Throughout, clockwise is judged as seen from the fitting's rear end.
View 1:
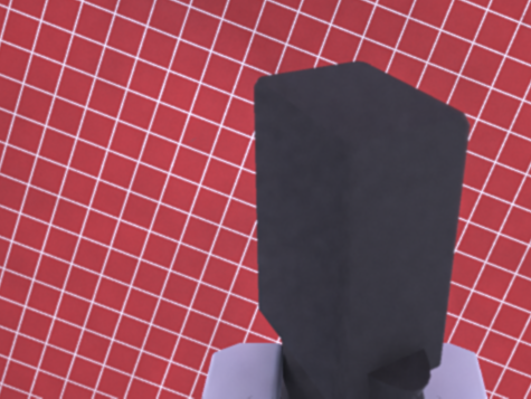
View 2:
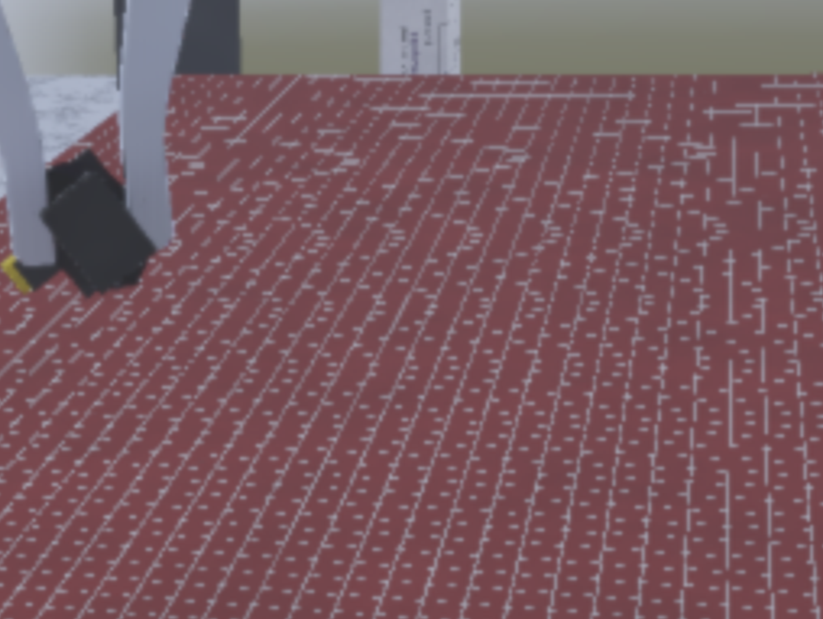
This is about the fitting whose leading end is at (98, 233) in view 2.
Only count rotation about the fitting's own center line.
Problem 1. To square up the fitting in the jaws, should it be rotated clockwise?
no
